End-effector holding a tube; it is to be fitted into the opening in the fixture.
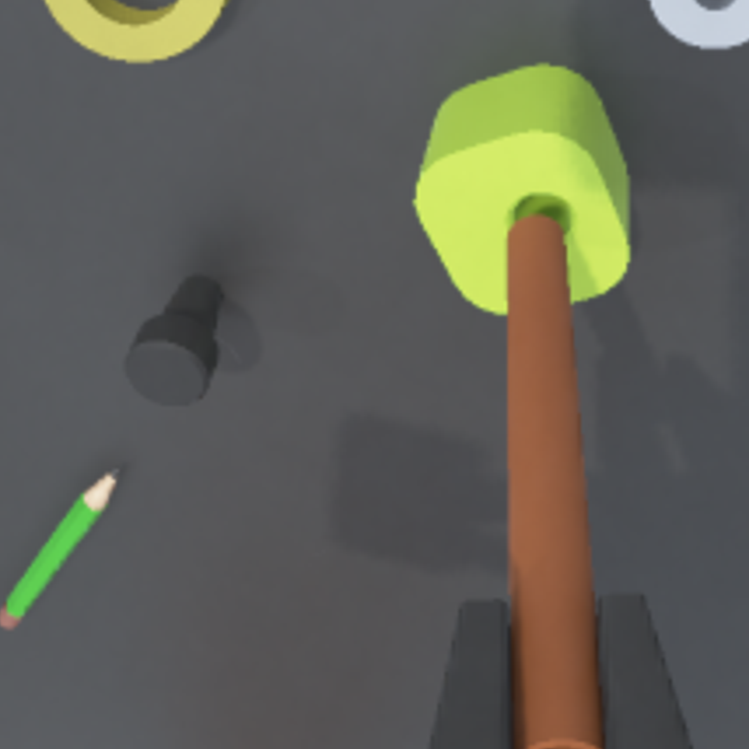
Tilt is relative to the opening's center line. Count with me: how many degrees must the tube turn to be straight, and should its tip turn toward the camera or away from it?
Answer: 2 degrees, toward the camera.
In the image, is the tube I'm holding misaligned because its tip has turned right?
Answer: No
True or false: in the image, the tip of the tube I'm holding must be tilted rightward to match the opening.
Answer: True
